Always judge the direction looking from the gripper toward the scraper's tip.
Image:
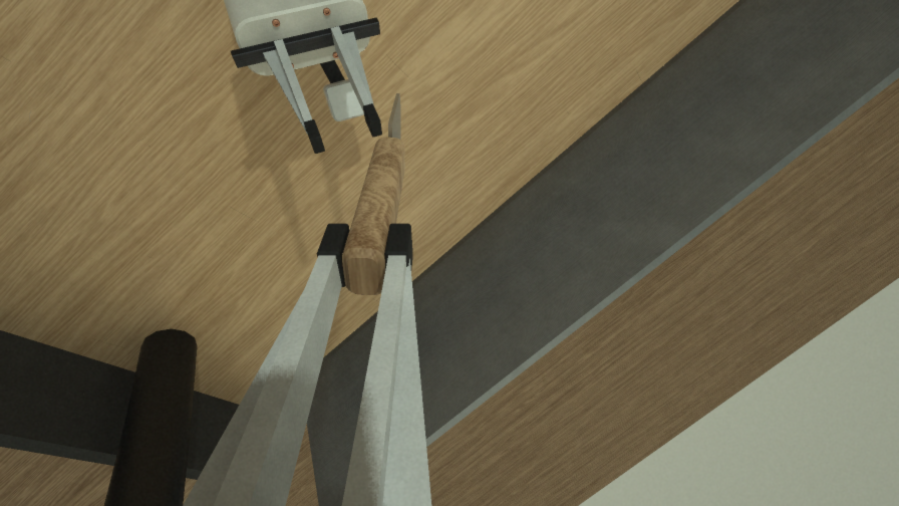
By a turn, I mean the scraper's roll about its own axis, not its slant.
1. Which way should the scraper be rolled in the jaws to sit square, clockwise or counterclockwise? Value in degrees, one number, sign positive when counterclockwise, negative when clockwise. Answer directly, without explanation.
+3
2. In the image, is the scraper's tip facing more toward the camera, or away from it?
away
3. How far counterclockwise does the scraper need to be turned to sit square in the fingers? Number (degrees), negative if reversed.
+3
